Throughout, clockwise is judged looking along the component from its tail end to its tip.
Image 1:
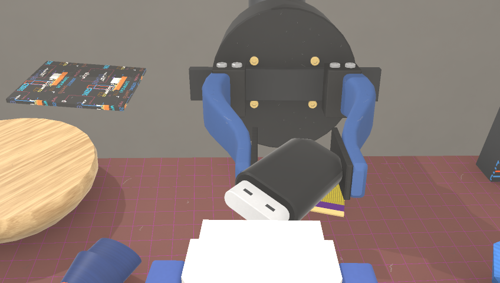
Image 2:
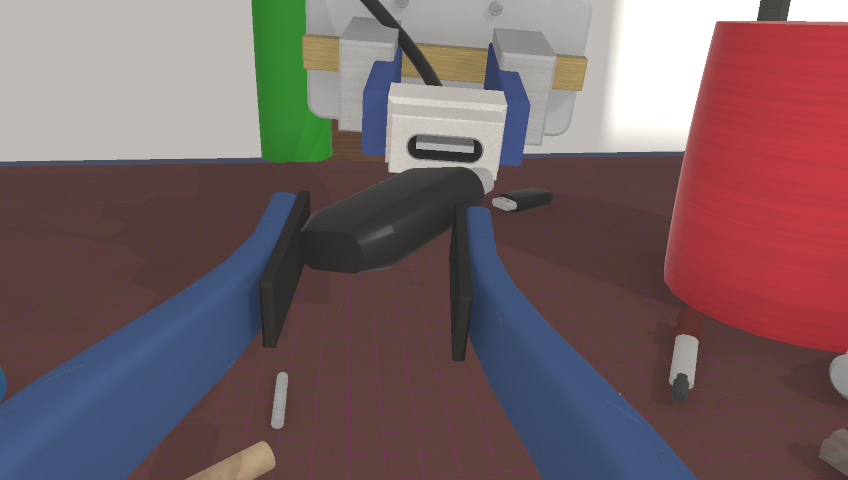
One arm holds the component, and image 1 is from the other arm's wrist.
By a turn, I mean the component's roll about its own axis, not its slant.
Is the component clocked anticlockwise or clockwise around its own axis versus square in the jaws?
anticlockwise
